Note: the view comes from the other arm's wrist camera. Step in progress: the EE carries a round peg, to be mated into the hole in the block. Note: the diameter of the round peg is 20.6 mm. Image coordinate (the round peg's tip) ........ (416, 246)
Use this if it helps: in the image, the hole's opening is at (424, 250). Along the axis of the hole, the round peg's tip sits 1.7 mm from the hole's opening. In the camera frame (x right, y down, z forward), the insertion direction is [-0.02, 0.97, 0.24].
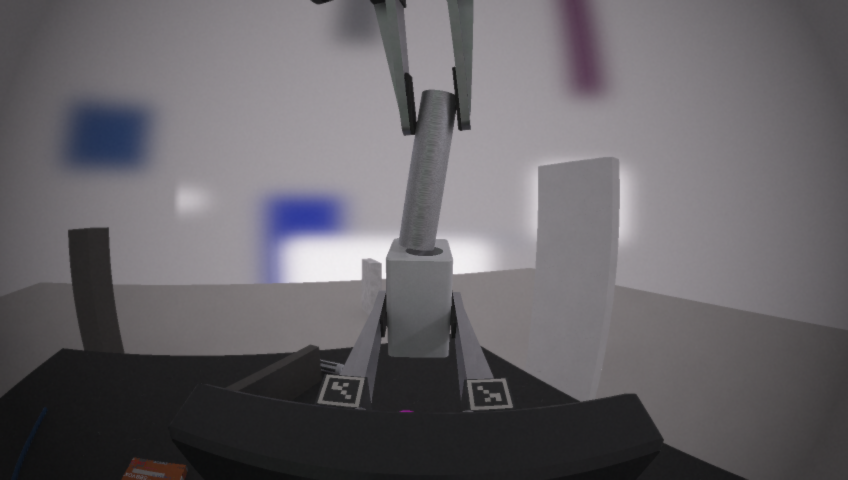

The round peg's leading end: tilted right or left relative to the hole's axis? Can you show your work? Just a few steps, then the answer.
Leading end at (416, 246)
50 mm back along its center line: (429, 158)
If it were straight, that would be at (417, 156)
The difference has a component of 12.6 px right
At about 1.82 px/mm, that's 12.6 / 1.82 = 6.9 mm
Its rear end leans asin(6.9 / 50) = 8° that way, so its leading end points left
Final answer: Left

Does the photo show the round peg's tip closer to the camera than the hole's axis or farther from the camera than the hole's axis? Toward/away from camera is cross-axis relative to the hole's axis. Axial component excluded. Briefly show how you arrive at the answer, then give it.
Leading end at (416, 246), hole at (424, 250)
Gap along the axis ≈ 1.7 mm
Pushed straight in, it lands at (416, 249)
Its miss has a component of 1.6 px farther from the camera
Scale that way ≈ 0.47 px/mm
Offset = 1.6 / 0.47 = 3.4 mm
Final answer: Farther

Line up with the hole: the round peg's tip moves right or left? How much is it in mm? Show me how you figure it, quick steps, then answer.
Leading end at (416, 246), hole at (424, 250)
Gap along the axis ≈ 1.7 mm
Pushed straight in, it lands at (416, 249)
Its miss has a component of 8.2 px left
Scale that way ≈ 1.77 px/mm
Offset = 8.2 / 1.77 = 4.6 mm
Final answer: Right, 4.6 mm
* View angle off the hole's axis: 74°
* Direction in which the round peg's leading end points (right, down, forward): [-0.15, 0.97, 0.17]
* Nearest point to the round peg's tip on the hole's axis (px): (424, 247)
